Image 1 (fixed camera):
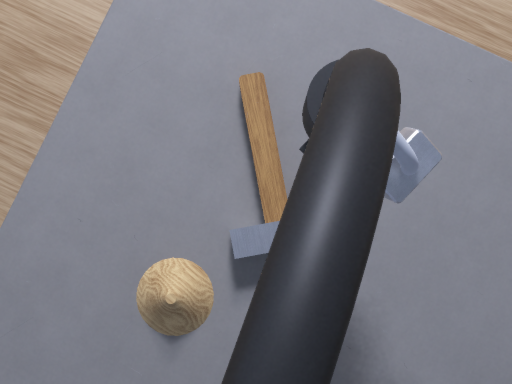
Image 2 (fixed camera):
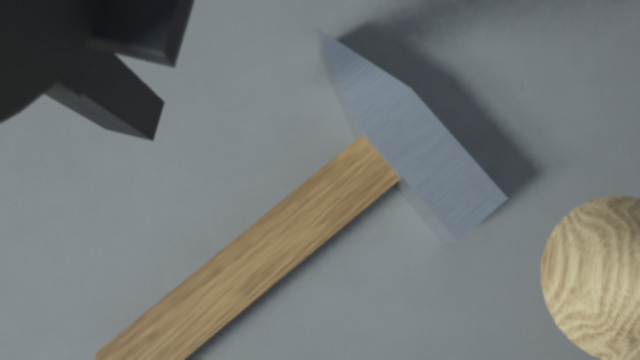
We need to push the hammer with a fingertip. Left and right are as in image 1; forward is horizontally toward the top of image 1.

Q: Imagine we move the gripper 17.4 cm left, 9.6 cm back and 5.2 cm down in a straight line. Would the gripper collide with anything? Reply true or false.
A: false
